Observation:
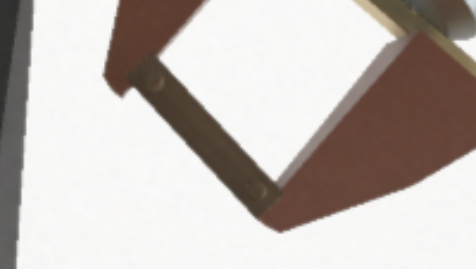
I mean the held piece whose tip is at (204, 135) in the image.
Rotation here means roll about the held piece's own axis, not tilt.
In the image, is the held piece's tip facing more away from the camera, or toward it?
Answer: Toward
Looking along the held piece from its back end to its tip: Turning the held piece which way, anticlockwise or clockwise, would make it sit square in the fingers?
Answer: Clockwise
